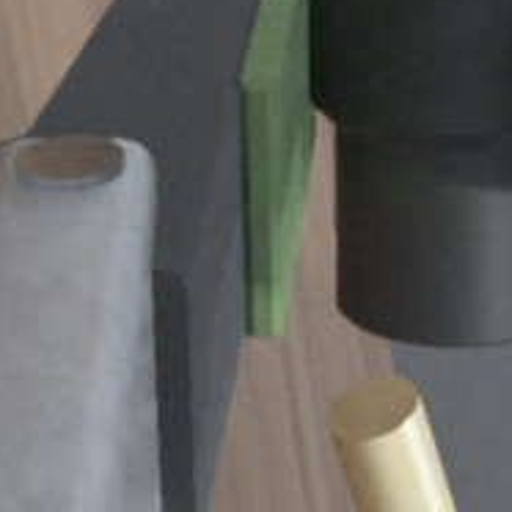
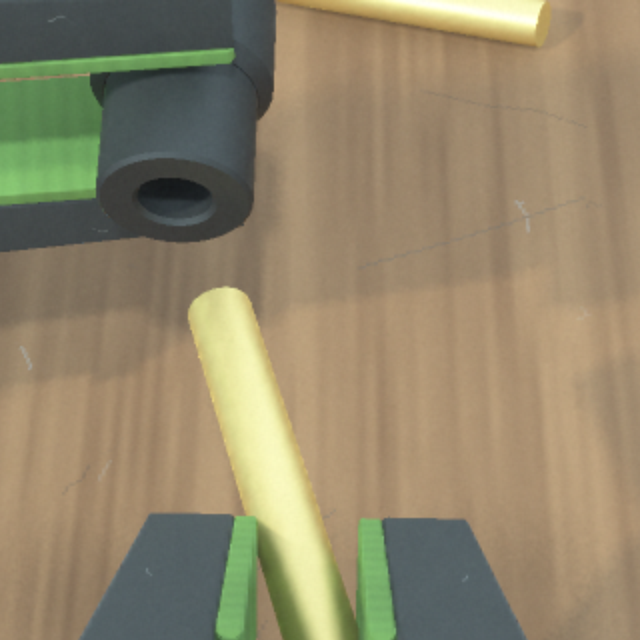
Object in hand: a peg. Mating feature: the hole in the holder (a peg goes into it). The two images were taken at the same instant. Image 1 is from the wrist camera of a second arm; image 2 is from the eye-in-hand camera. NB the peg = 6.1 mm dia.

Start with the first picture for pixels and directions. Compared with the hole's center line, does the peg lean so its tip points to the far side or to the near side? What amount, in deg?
16° to the near side
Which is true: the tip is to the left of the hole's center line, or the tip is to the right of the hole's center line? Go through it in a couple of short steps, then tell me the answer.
Tip at [372, 407], hole at [456, 304]
Gap along the axis ≈ 8.4 mm
Pushed straight in, it lands at [371, 280]
Its miss has a component of 85.3 px left
Scale that way ≈ 16.24 px/mm
Offset = 85.3 / 16.24 = 5.3 mm
So: left
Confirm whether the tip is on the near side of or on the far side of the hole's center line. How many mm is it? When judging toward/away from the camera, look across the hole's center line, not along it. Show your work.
The first picture: tip at [372, 407], hole at [456, 304]
The second picture: tip at [219, 310], hole at [174, 202]
Let g be the gap along the axis, d the offset away from the first picture's camera, and s the offset to the right in the first picture
s ≈ -5.3 mm
In the first picture it looks 6.4 mm out along the axis: 0.94 g - 0.35 d - 0.01 s = 6.4
In the second picture it looks 4.8 mm across the axis (right is positive): 1.0 d - 0.09 s = 4.8
Solving: g = 8.4 mm, d = 4.3 mm
So: 4.3 mm to the far side
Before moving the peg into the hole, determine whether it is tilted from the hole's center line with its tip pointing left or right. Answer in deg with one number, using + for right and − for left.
-14
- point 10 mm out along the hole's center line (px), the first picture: [456, 460]
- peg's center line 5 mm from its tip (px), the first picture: [391, 468]
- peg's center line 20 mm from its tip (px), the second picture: [270, 473]
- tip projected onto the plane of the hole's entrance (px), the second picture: [223, 234]
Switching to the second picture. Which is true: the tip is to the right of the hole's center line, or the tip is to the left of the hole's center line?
right
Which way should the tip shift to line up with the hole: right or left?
left
